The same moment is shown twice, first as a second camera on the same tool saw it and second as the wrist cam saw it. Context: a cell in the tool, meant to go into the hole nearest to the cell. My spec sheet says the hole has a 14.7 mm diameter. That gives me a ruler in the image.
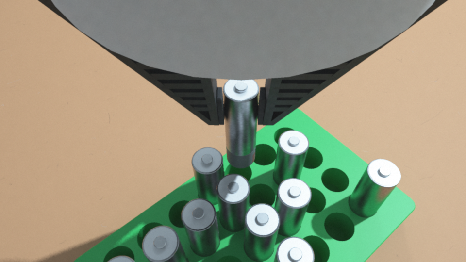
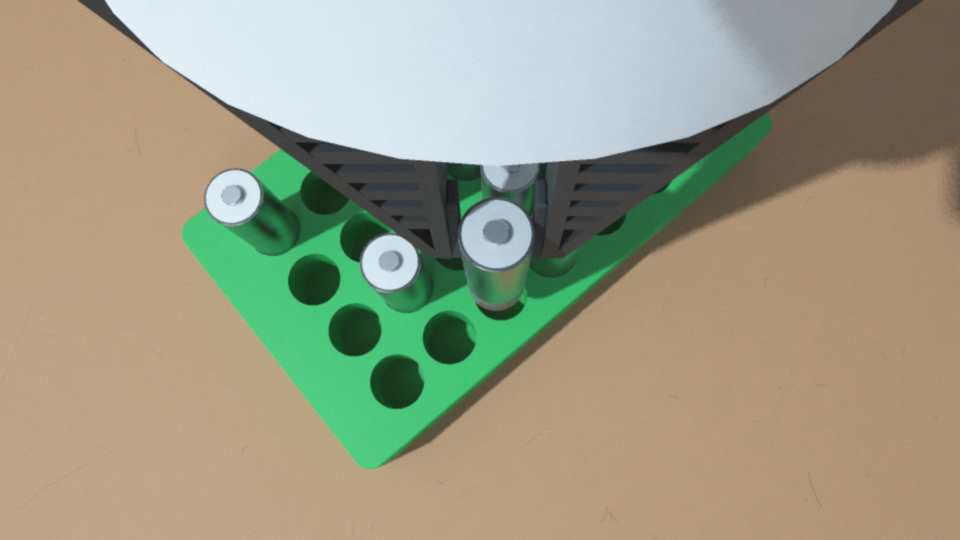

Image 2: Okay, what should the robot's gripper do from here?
Move the cell 1.2 mm to the right. Then guide it straight in.
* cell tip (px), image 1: (240, 156)
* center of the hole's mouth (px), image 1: (238, 172)
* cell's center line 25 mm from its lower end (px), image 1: (240, 126)
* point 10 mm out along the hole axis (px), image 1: (238, 163)
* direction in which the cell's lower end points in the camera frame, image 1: [0.02, 0.59, 0.80]
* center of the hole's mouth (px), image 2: (500, 294)
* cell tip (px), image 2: (496, 282)
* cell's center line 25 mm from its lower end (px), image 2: (496, 262)
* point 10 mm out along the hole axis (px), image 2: (501, 287)
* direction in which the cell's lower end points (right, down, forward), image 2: [0.02, 0.20, 0.98]
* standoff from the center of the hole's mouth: 16.8 mm
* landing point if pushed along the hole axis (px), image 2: (496, 293)
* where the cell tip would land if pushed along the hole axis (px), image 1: (240, 172)
